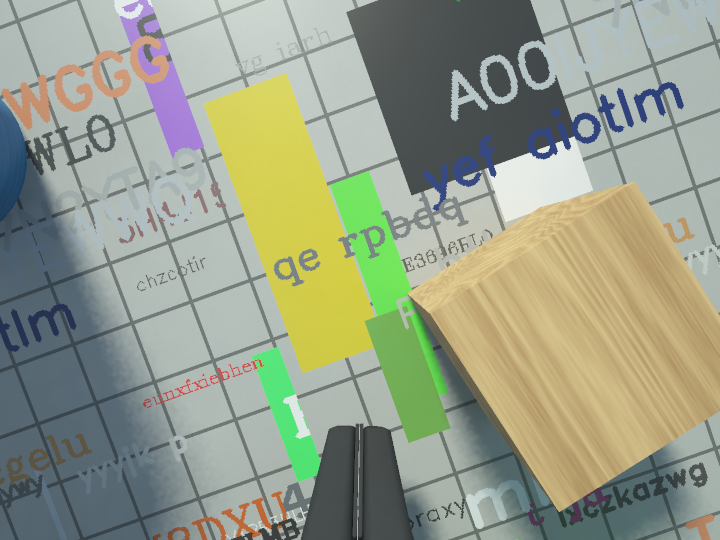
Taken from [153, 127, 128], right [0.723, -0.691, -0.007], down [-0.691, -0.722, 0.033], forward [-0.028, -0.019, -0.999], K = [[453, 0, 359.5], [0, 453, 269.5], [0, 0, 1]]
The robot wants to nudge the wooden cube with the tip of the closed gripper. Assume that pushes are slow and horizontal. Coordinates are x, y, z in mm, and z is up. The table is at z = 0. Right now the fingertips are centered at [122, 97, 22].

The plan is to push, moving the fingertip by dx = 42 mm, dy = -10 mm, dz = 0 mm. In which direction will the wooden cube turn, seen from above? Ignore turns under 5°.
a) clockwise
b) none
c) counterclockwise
b

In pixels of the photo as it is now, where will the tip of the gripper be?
[516, 344]

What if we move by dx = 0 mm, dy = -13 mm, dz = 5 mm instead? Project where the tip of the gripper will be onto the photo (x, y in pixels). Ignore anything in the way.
[397, 484]

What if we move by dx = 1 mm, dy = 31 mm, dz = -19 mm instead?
[287, 327]

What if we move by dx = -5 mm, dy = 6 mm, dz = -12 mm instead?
[329, 415]

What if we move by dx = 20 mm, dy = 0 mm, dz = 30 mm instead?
[444, 425]
